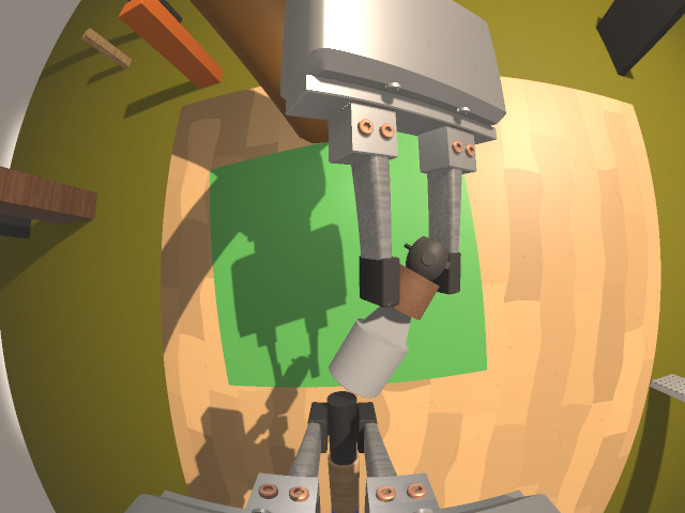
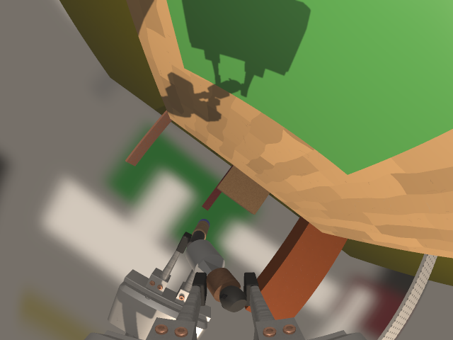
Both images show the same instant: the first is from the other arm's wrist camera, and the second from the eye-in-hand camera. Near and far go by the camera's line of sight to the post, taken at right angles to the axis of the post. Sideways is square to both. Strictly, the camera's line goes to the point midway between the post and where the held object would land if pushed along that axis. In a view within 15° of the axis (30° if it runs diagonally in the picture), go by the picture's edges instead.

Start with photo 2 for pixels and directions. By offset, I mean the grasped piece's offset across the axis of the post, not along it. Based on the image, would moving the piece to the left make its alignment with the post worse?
No
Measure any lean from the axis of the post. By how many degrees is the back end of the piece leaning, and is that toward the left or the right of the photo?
30°, toward the right.
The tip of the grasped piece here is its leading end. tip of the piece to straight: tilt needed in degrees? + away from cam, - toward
+3°
